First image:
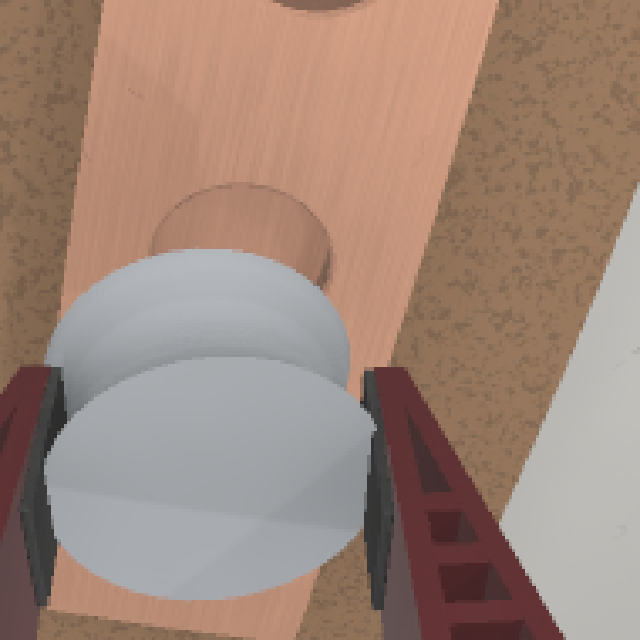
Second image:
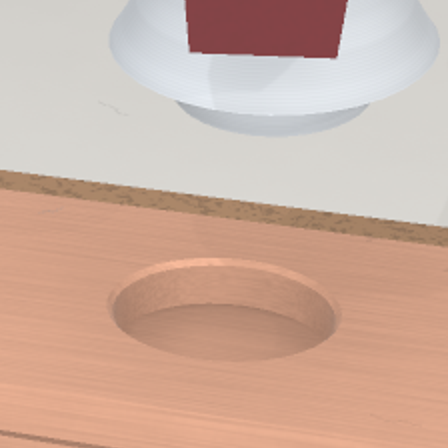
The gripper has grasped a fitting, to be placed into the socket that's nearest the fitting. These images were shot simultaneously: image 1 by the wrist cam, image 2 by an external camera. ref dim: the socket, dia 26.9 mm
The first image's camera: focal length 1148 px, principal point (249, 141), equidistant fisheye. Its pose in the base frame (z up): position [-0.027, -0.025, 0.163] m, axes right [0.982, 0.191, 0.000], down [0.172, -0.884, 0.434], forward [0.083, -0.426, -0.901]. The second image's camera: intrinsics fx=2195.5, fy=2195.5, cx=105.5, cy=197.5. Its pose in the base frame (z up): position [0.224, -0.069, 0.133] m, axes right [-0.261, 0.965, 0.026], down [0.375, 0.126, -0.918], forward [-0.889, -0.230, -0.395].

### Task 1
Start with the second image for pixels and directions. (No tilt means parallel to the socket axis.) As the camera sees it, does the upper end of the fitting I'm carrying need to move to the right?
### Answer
Yes
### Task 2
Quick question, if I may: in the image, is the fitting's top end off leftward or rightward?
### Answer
It is off 2° leftward.
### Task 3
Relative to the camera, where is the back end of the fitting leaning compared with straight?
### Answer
Toward the camera
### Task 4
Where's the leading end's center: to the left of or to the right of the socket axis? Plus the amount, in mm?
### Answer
4 mm right
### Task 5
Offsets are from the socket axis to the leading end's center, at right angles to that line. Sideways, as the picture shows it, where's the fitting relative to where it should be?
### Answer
Too far right
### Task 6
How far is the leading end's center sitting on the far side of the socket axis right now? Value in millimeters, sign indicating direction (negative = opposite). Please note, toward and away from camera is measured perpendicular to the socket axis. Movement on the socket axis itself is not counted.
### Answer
+6
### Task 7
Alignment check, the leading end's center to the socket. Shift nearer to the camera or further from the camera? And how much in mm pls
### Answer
6 mm nearer
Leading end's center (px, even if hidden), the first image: (193, 344)
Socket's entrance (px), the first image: (241, 266)
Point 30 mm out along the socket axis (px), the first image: (239, 389)
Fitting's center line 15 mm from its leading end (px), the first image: (204, 421)
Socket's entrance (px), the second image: (224, 307)
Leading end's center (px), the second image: (272, 88)
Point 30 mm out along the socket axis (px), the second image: (236, 72)
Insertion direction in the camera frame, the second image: [-0.03, 0.92, 0.40]
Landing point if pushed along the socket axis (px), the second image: (260, 288)
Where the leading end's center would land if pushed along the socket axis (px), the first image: (201, 241)
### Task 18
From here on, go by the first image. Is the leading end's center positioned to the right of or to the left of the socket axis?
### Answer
Left
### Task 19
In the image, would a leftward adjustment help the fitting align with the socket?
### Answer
No
